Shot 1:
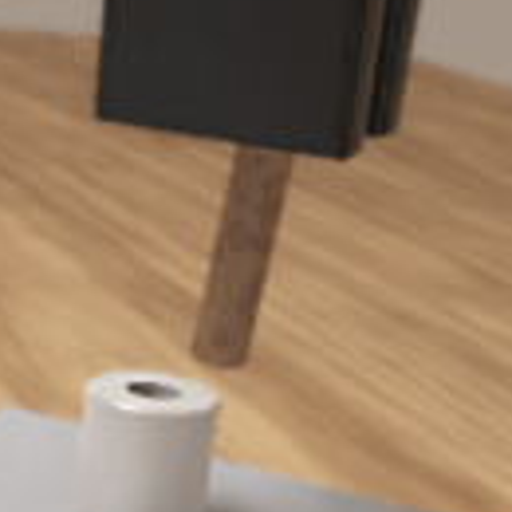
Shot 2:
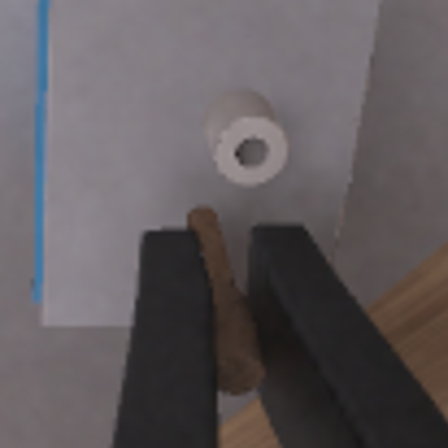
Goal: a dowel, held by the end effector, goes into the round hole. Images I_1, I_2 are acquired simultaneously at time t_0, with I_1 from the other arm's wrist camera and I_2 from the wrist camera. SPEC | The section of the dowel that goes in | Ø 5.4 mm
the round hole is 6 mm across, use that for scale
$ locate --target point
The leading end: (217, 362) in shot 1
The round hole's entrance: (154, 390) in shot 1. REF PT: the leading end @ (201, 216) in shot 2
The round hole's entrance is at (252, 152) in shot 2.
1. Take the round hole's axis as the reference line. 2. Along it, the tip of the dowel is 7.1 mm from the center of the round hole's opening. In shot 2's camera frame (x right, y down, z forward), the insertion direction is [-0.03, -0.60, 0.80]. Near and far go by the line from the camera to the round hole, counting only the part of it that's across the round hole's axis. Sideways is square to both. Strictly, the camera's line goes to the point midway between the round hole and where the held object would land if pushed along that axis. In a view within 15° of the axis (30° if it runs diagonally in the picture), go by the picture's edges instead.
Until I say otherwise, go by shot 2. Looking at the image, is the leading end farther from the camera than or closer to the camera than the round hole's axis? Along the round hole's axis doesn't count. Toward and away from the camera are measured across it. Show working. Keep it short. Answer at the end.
Shot 2: leading end at (201, 216), round hole at (252, 152)
Shot 1: leading end at (217, 362), round hole at (154, 390)
Let g be the gap along the axis, d the offset away from shot 2's camera, and s the offset to the right in shot 2
s ≈ -12.3 mm
In shot 2 it looks 6.9 mm out along the axis: 0.47 g + 0.88 d + 0.06 s = 6.9
In shot 1 it looks 3.4 mm out along the axis: 0.96 g + 0.02 d + 0.28 s = 3.4
Solving: g = 7.0 mm, d = 4.9 mm
Final answer: farther
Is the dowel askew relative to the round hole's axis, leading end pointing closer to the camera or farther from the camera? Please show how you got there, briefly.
Leading end at (201, 216)
30 mm back along its center line: (228, 328)
If it were straight, that would be at (228, 315)
The difference has a component of 12.5 px farther from the camera
At about 5.27 px/mm, that's 12.5 / 5.27 = 2.4 mm
Its back end leans asin(2.4 / 30) = 5° that way, so its leading end points closer to the camera
Final answer: closer
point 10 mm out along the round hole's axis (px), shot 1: (166, 296)
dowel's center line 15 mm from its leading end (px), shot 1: (251, 211)
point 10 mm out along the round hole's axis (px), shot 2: (263, 178)
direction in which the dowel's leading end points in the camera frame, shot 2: [-0.04, -0.66, 0.75]
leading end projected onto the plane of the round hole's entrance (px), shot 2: (195, 197)
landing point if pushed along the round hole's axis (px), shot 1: (207, 433)
